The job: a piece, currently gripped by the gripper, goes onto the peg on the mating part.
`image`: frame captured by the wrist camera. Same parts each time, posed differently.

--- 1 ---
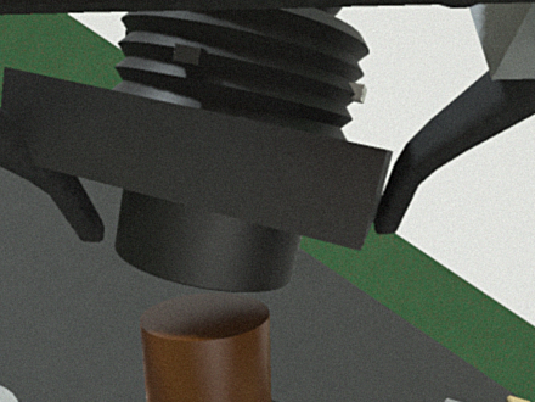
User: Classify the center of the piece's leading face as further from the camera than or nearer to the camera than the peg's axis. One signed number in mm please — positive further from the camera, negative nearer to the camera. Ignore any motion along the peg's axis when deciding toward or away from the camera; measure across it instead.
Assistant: 6.6
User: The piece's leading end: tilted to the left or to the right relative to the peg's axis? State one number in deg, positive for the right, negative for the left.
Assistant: -13
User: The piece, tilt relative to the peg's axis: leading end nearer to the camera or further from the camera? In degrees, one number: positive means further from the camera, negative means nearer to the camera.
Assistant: 2
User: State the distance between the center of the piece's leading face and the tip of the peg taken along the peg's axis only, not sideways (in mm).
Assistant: 8.4 mm

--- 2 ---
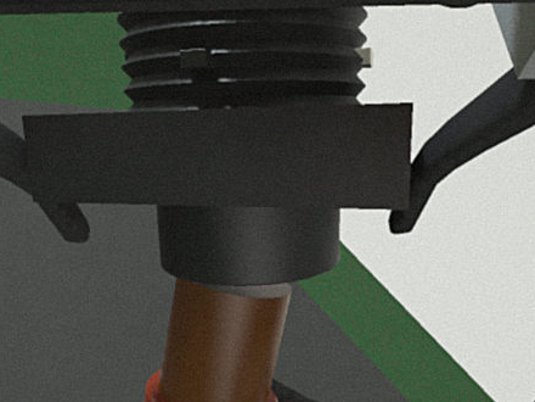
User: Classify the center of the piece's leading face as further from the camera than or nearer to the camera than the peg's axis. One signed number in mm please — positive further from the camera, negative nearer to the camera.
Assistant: -5.3
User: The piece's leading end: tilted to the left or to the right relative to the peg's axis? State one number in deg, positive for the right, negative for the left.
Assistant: 12
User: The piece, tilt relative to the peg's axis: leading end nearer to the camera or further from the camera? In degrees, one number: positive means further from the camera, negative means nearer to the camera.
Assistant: 3
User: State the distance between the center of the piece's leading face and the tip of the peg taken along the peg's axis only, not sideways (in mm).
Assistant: 5.7 mm

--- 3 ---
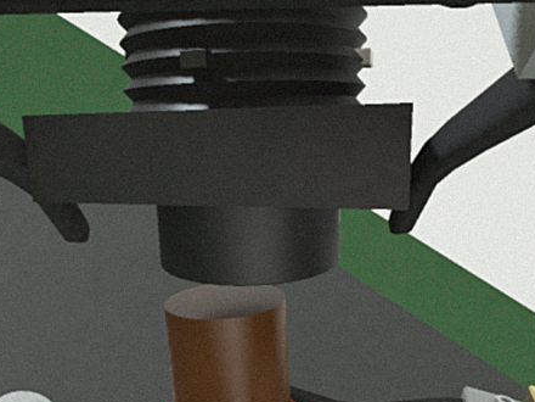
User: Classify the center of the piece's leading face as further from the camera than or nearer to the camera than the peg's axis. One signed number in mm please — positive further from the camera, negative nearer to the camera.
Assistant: -0.4
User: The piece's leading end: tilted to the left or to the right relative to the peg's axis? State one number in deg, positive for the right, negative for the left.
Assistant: -2
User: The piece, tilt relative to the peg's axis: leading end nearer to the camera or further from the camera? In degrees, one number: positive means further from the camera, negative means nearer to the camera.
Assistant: 2
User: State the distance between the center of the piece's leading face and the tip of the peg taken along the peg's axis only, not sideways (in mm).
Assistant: 7.6 mm

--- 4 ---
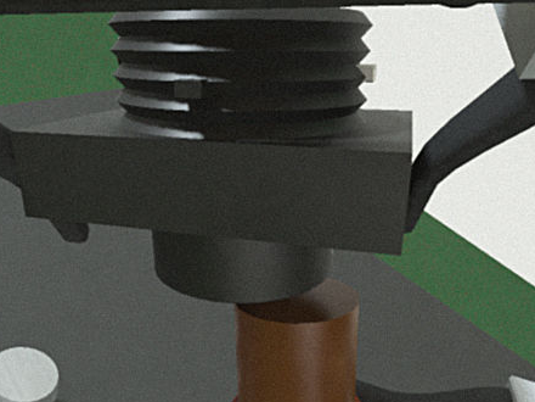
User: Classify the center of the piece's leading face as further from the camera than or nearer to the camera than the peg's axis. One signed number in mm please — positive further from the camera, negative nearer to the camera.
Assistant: 3.8
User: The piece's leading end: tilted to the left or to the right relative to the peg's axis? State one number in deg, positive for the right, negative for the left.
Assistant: -2
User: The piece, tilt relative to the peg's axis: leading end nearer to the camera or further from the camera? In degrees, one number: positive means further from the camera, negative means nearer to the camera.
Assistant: 4
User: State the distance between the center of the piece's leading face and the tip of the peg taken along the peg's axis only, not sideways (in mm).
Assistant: 5.4 mm

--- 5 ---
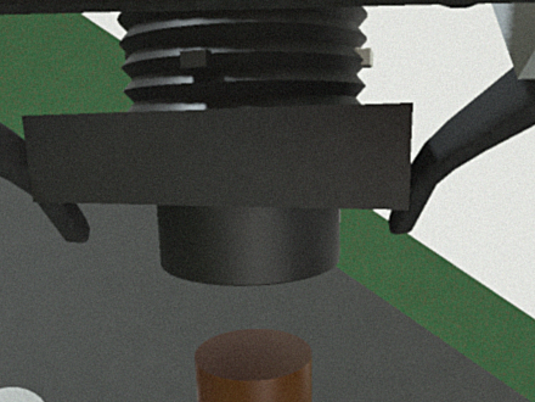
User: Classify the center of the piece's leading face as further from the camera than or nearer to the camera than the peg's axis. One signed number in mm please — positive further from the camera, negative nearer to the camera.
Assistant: 0.0
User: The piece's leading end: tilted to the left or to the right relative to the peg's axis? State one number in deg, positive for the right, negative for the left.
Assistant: 0
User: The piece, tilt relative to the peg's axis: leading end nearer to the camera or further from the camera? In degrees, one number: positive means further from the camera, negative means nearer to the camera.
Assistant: 0
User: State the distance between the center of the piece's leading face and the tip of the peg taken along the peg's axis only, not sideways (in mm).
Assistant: 19.2 mm

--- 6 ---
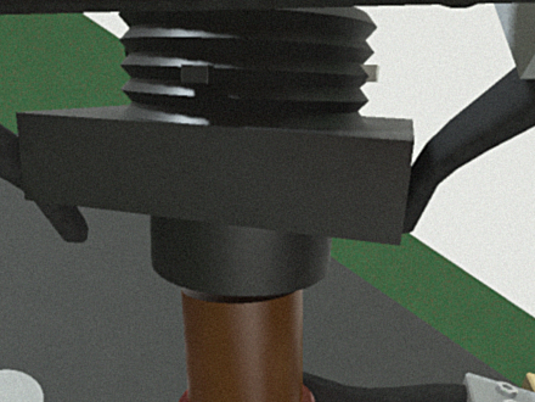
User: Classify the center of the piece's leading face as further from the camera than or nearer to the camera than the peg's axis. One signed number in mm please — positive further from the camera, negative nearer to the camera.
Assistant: 0.1
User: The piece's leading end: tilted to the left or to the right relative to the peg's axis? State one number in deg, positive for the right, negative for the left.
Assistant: -4
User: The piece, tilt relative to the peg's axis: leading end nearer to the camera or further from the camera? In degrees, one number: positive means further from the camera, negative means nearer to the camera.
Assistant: 5
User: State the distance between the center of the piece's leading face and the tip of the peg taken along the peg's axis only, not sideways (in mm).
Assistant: 4.2 mm

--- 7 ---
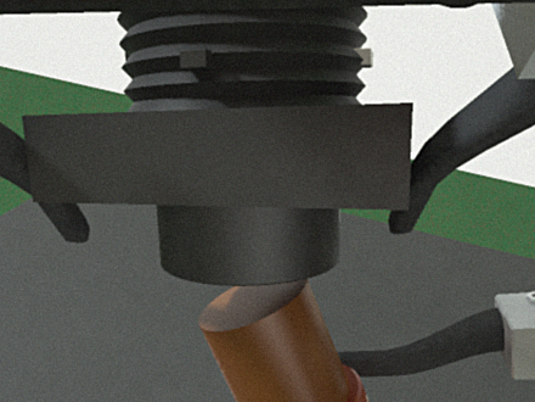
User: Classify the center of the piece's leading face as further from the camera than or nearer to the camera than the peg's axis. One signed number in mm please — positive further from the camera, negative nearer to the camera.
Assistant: -2.4
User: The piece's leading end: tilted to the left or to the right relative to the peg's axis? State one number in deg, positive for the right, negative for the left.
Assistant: -21
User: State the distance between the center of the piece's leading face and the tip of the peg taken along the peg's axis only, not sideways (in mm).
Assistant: 8.3 mm

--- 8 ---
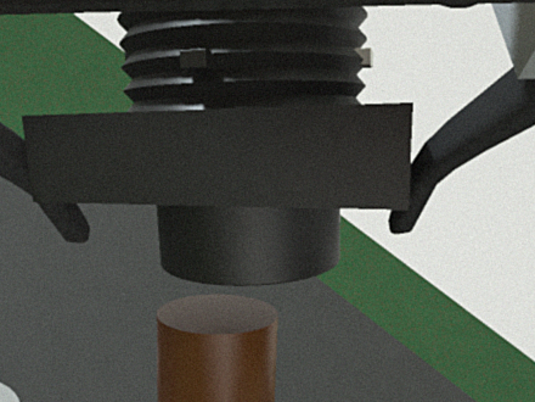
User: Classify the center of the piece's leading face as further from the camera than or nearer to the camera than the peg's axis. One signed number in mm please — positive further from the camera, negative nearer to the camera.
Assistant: 0.1
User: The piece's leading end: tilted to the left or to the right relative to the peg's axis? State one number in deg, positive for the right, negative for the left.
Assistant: 3
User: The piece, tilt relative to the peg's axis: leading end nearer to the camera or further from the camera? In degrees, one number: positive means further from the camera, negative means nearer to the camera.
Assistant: 2
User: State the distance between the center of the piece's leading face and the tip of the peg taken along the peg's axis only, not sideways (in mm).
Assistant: 10.6 mm
